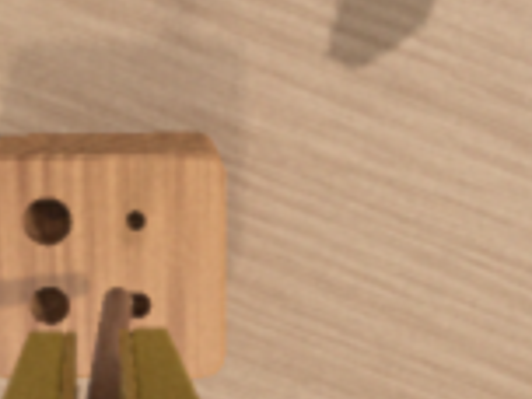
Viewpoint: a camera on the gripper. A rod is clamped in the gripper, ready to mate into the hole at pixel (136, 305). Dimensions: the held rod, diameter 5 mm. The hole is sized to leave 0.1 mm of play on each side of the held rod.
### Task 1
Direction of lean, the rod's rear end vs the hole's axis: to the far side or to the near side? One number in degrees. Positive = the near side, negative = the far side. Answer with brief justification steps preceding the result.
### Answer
If it were straight, the rod would be seen about 19° from end-on
It's seen about 20° from end-on
Its rear end leans 20 - 19 = 1° to the far side, so its tip points to the near side
Answer: -1
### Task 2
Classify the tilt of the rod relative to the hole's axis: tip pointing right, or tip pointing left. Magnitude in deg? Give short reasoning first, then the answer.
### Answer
Tip at (117, 299)
30 mm back along its center line: (108, 372)
If it were straight, that would be at (114, 368)
The difference has a component of 6.1 px left
At about 7.15 px/mm, that's 6.1 / 7.15 = 0.9 mm
Its rear end leans asin(0.9 / 30) = 2° that way, so its tip points right
Answer: right, 2 degrees
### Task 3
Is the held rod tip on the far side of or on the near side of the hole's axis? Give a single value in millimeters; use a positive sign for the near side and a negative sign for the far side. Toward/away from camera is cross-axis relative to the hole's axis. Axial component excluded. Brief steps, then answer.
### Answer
Tip at (117, 299), hole at (136, 305)
Gap along the axis ≈ 10.2 mm
Pushed straight in, it lands at (118, 280)
Its miss has a component of 24.0 px to the near side
Scale that way ≈ 5.4 px/mm
Offset = 24.0 / 5.4 = 4.4 mm
Answer: +4.4
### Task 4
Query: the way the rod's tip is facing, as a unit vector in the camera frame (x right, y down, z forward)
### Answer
[0.08, -0.22, 0.97]
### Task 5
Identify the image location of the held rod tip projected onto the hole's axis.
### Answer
(137, 325)
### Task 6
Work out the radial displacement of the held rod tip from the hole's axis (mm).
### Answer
5.5 mm
